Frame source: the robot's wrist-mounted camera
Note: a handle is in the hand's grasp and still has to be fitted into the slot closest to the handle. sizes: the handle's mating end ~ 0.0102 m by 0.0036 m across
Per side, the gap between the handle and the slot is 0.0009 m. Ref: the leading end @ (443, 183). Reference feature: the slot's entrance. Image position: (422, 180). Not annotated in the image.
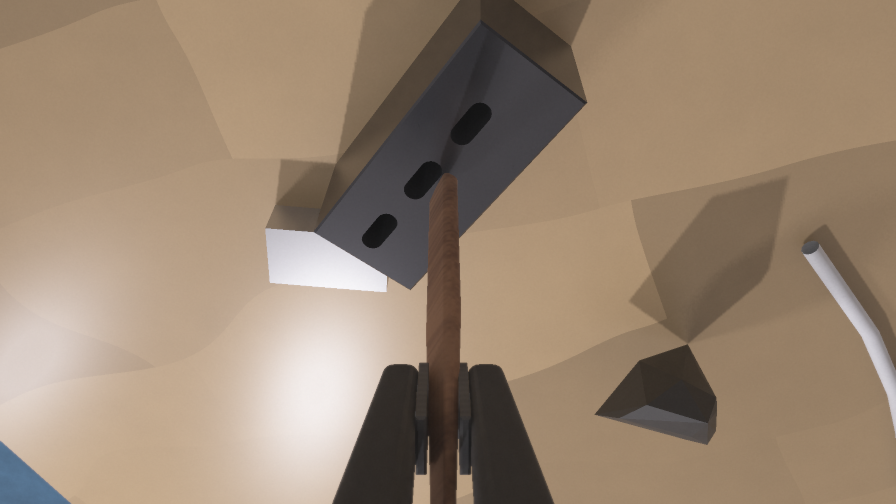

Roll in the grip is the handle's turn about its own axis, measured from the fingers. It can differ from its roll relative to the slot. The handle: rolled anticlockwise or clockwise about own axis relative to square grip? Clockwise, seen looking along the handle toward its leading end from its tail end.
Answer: Clockwise
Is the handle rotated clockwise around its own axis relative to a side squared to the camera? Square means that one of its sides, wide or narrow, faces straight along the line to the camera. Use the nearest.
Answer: Yes
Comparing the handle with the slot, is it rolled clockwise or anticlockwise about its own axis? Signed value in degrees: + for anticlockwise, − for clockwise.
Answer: 11
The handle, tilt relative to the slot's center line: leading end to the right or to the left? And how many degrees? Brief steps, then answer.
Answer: Leading end at (443, 183)
50 mm back along its center line: (443, 327)
If it were straight, that would be at (432, 323)
The difference has a component of 11.6 px to the right
At about 5.53 px/mm, that's 11.6 / 5.53 = 2.1 mm
Its tail end leans asin(2.1 / 50) = 2° that way, so its leading end points to the left
Answer: 2 degrees left
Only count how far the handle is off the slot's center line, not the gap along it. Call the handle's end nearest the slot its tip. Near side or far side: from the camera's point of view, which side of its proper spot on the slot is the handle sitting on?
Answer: Near side
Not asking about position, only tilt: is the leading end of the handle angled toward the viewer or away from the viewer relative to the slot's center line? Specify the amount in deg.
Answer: 1 degree toward
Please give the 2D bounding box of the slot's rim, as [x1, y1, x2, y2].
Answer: [404, 161, 441, 199]
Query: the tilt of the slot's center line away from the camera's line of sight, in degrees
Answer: 30
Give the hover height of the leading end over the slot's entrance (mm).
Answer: 2.6
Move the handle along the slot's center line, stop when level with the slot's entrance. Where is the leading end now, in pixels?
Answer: (443, 177)
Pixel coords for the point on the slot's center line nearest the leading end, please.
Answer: (422, 186)
